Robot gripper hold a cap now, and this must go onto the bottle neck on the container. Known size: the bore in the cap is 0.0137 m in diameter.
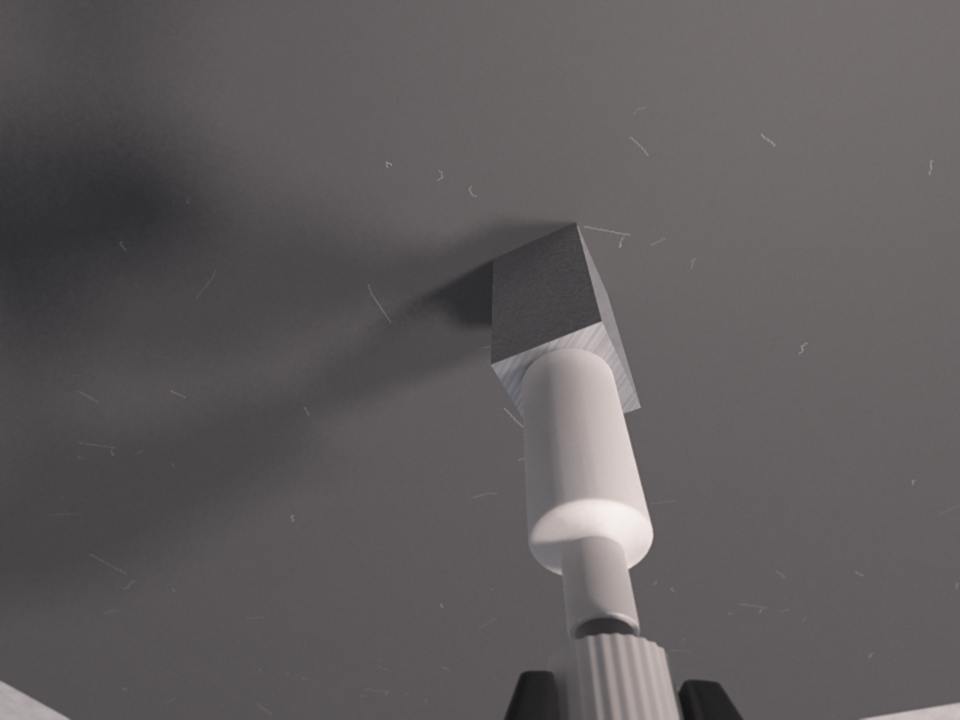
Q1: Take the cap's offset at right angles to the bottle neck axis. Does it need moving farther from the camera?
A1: Yes.
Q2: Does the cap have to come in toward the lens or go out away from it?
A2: out
